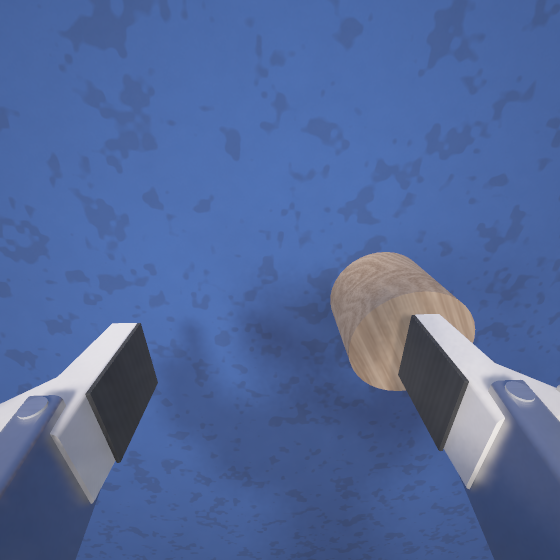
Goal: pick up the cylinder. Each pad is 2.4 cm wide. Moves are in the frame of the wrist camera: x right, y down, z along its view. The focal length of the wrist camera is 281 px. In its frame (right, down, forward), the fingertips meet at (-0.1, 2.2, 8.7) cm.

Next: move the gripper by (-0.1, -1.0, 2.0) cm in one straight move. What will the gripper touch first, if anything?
The cylinder
